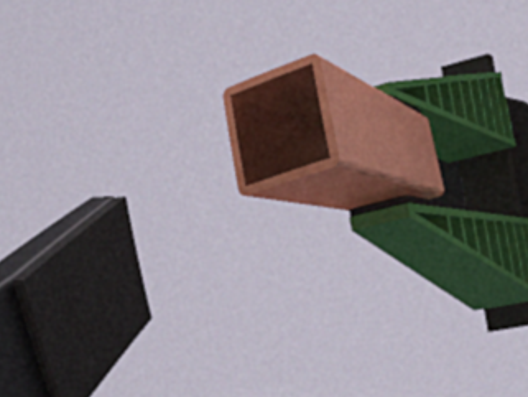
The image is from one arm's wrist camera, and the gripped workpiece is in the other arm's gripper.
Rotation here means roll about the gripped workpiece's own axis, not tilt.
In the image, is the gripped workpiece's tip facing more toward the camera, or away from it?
toward

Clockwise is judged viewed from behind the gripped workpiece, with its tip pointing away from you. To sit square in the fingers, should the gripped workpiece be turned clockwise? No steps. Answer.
no
